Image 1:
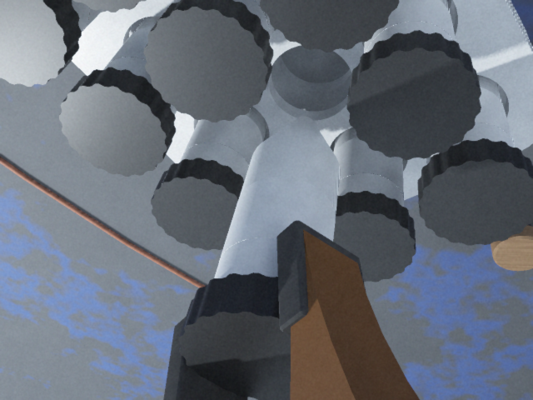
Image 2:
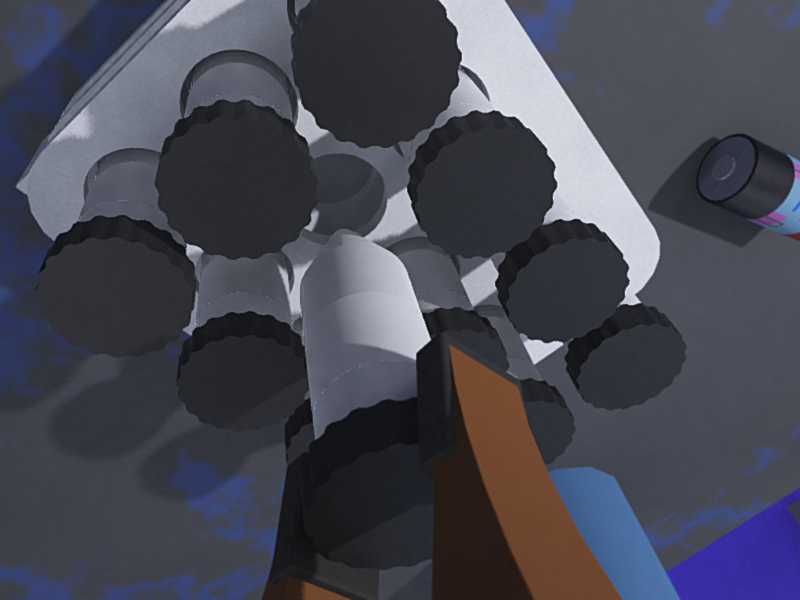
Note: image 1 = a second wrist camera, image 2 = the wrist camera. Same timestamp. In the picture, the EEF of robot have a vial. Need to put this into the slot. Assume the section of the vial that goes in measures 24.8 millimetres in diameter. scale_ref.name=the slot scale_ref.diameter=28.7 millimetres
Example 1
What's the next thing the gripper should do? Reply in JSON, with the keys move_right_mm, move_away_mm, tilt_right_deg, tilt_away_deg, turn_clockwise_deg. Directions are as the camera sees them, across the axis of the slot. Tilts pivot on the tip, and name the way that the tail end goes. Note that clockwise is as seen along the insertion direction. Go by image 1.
{"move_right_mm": -0.8, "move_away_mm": -1.1, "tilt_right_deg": 0, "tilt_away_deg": 0, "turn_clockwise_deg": 0}
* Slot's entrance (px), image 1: (310, 84)
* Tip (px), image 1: (304, 124)
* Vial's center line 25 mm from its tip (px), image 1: (293, 176)
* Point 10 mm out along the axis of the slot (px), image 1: (307, 100)
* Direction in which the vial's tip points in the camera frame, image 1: [0.17, -0.66, 0.74]
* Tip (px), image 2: (343, 239)
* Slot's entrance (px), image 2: (336, 201)
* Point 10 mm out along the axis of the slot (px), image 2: (340, 219)
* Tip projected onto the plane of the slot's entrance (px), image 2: (334, 198)
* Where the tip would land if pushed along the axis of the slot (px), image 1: (312, 87)
